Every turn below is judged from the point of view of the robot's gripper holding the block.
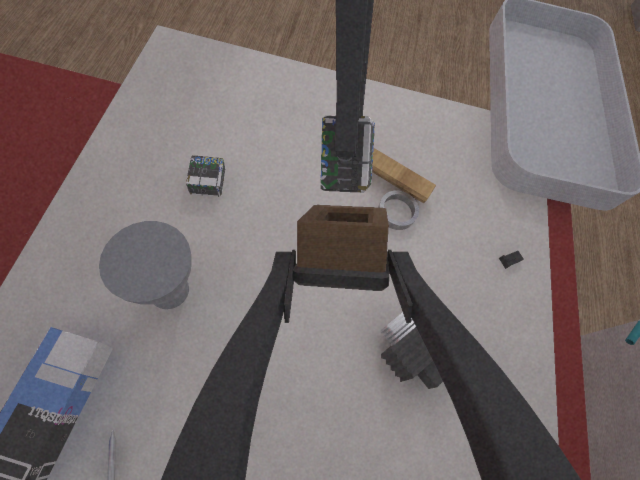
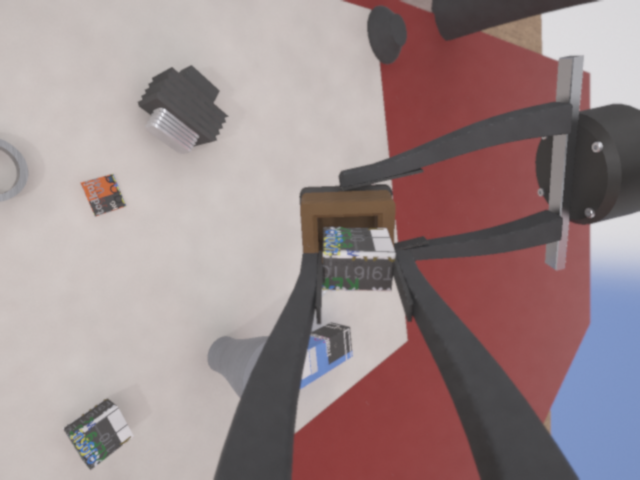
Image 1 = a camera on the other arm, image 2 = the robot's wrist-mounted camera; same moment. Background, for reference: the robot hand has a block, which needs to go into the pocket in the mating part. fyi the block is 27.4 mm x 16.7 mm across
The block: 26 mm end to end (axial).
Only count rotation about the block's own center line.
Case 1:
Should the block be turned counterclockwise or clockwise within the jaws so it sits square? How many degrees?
Counterclockwise, 3°
